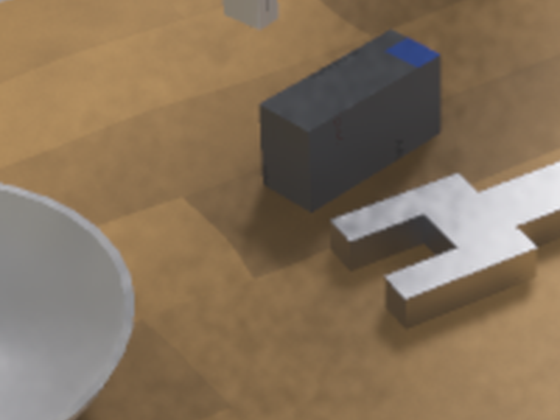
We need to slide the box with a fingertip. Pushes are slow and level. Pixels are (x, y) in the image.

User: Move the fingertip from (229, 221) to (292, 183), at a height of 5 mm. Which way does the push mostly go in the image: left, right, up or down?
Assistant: right

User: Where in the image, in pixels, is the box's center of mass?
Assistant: (352, 119)

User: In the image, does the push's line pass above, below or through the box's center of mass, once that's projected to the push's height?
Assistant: Through it

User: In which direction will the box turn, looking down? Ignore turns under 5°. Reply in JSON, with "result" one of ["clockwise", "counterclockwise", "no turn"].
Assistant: {"result": "no turn"}
